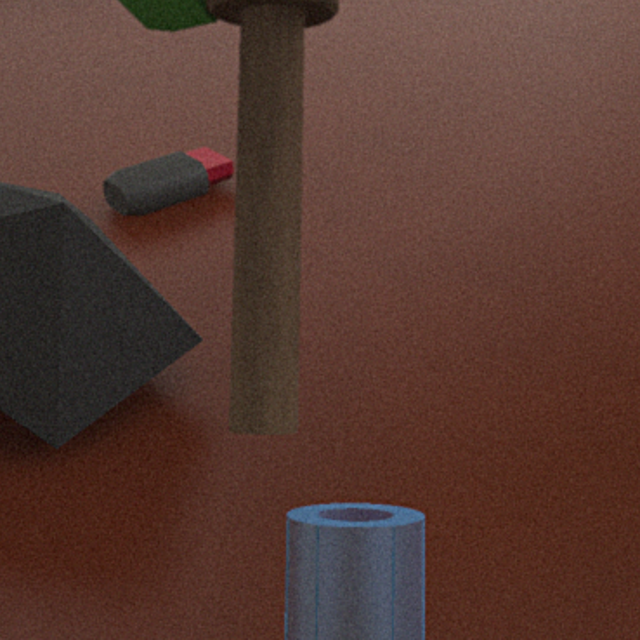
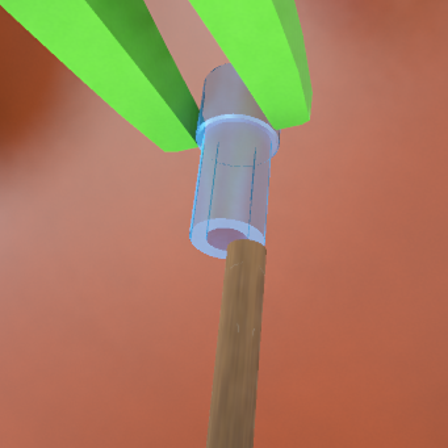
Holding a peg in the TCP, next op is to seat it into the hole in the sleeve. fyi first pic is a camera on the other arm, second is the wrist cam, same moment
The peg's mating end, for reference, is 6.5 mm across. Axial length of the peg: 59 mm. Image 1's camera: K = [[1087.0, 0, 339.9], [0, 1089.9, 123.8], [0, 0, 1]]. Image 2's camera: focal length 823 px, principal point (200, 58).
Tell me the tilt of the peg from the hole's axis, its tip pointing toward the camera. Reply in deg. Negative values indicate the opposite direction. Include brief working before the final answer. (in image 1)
Tip at (263, 431)
30 mm back along its center line: (270, 116)
If it were straight, that would be at (270, 116)
The difference has a component of 0.0 px toward the camera
At about 1.93 px/mm, that's 0.0 / 1.93 = 0.0 mm
Its tail end leans asin(0.0 / 30) = 0° that way
=> 0

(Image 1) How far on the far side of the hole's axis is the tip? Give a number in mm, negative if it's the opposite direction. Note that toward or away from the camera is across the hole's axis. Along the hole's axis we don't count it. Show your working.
Image 1: tip at (263, 431), hole at (355, 514)
Image 2: tip at (246, 249), hole at (226, 239)
Let g be the gap along the axis, d the offset away from image 1's camera, and s the offset to the right in image 1
s ≈ -9.1 mm
In image 1 it looks 7.2 mm out along the axis: 0.99 g + 0.16 d + 0.01 s = 7.2
In image 2 it looks 3.4 mm across the axis (right is positive): 0.51 d - 0.86 s = 3.4
Solving: g = 8.8 mm, d = -8.7 mm
=> -8.7

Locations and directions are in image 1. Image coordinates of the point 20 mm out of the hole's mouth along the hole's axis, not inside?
(357, 311)

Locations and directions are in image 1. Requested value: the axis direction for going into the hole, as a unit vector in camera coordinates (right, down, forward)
[-0.01, 0.98, -0.18]

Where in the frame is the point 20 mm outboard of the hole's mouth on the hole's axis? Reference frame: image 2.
(215, 344)

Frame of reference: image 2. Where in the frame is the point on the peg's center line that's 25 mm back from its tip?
(233, 403)

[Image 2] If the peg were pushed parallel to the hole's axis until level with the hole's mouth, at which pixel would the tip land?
(250, 204)

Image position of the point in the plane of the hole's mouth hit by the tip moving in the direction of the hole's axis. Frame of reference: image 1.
(261, 529)

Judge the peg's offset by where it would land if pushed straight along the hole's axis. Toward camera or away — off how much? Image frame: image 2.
11.9 mm toward the camera.

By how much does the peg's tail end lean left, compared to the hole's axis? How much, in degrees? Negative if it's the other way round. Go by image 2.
0
